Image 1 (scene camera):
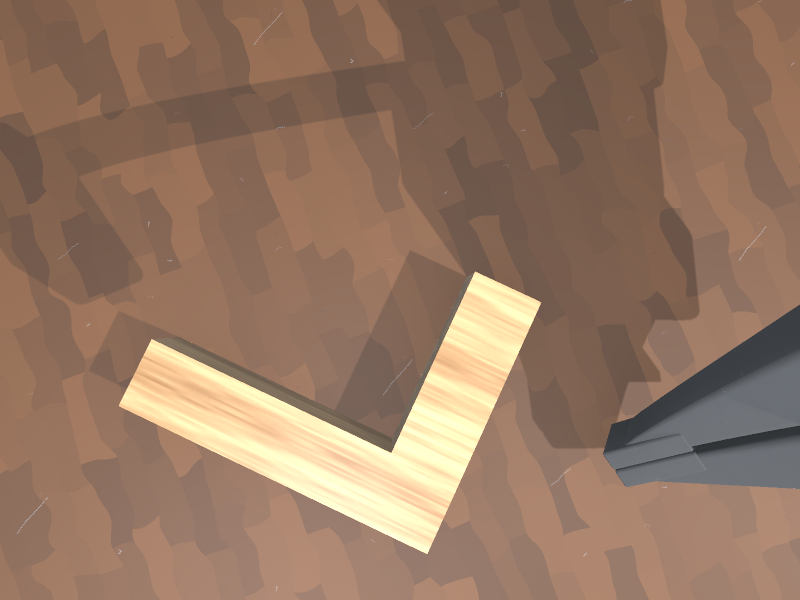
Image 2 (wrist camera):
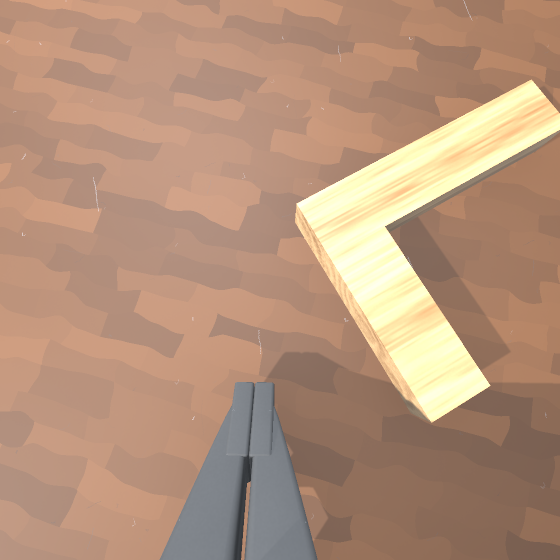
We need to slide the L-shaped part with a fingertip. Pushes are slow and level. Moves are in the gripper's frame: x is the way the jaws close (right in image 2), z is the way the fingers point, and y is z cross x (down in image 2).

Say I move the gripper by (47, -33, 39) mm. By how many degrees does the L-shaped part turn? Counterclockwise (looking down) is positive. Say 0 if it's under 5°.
0

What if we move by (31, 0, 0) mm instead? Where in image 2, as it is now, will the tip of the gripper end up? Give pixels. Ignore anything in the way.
(334, 398)
